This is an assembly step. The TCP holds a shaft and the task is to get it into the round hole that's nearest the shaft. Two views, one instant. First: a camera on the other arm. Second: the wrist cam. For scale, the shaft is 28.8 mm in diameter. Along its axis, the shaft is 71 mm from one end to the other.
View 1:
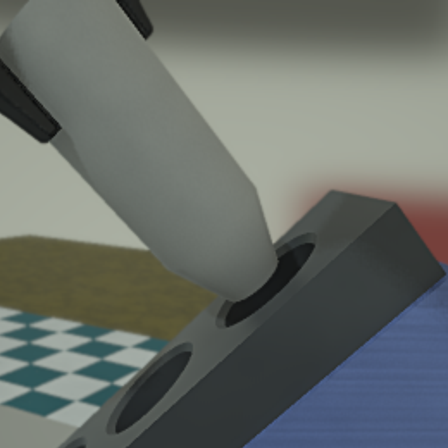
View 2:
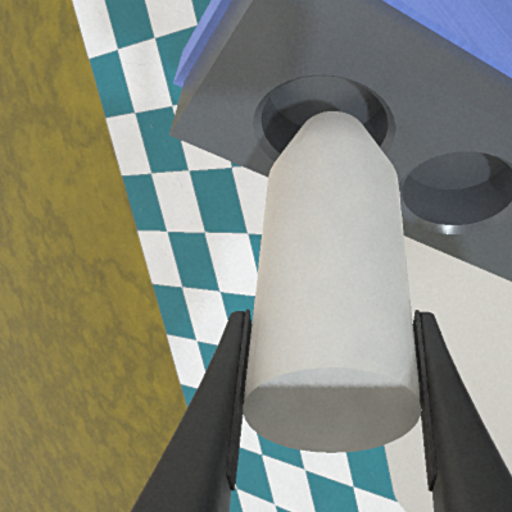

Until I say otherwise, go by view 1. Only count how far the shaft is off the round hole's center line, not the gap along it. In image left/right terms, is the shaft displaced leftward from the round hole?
Yes
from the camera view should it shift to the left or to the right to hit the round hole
to the right
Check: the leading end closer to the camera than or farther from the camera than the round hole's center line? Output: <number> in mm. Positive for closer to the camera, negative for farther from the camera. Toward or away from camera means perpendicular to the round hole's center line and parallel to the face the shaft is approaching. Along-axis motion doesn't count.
1
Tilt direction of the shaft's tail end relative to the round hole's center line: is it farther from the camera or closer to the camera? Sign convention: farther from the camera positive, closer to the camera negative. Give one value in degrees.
-6
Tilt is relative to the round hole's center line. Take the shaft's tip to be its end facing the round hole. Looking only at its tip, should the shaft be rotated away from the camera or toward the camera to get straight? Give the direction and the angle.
Toward the camera, 6°
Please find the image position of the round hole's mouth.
(263,280)
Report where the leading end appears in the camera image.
(252,279)
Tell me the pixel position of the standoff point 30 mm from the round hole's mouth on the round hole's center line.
(183,189)
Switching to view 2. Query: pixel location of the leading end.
(333,138)
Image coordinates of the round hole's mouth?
(324,130)
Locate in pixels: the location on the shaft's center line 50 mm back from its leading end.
(332,308)
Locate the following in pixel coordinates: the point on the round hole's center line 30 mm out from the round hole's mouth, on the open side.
(317,229)
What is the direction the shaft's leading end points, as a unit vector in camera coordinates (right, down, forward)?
[0.00, -0.71, 0.70]
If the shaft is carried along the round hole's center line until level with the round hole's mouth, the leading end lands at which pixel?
(333,130)
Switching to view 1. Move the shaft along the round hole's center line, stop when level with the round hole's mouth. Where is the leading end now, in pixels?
(259,286)
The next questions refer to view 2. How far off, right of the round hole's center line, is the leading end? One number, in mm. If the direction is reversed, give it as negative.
2
